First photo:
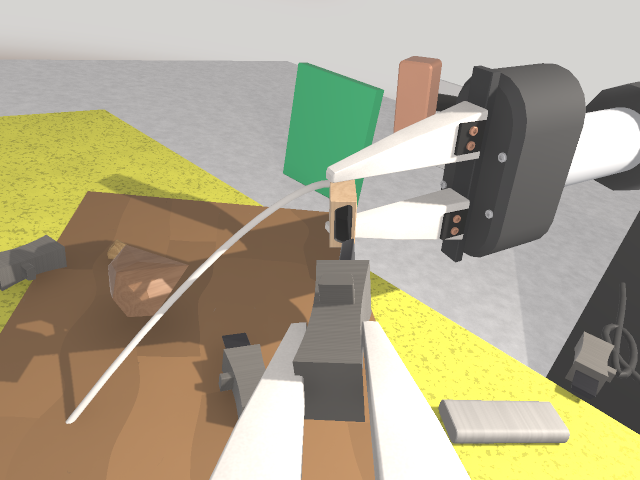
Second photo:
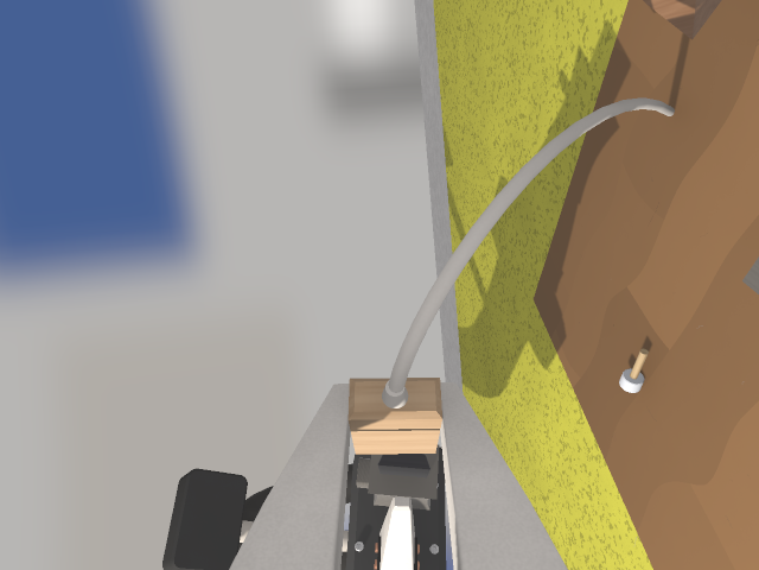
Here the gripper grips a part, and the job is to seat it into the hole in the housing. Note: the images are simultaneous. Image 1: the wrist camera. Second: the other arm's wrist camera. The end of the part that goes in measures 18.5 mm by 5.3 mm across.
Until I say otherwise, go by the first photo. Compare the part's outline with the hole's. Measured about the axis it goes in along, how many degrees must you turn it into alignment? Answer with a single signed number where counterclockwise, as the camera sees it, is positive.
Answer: -5 degrees
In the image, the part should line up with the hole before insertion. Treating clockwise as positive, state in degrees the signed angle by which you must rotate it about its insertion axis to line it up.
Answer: +5°
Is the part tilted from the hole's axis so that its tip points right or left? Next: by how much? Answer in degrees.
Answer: 7 degrees right
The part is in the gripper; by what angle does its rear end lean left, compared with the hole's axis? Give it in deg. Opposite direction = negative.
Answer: 7
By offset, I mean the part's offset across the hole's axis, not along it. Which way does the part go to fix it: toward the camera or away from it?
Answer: Toward the camera, 3.3 mm.
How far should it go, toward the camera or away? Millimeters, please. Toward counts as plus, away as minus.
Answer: +3.3 mm
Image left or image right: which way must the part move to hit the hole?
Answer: Image left
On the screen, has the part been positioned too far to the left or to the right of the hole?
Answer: It has been positioned too far to the right.
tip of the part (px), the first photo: (349, 255)
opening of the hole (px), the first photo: (342, 225)
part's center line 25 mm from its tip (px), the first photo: (344, 292)
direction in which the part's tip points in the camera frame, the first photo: [0.11, -0.55, 0.83]
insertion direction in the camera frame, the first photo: [-0.01, -0.55, 0.84]
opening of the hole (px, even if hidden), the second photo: (395, 435)
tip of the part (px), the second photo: (404, 459)
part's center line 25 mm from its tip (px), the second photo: (404, 469)
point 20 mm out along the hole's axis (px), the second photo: (395, 453)
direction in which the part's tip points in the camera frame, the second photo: [-0.01, -0.43, -0.91]
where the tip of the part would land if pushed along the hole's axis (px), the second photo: (405, 441)
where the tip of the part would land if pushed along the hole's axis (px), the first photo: (347, 231)
